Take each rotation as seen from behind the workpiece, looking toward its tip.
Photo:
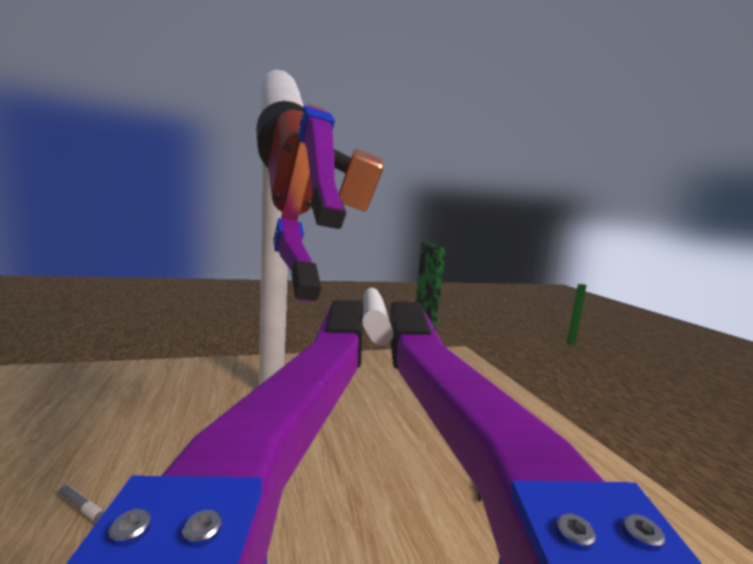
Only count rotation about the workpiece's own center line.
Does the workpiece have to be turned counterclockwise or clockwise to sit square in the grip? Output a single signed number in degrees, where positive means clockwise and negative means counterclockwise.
31
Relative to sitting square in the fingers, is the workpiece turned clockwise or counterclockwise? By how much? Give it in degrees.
31° counterclockwise
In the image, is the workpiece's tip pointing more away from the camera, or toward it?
away
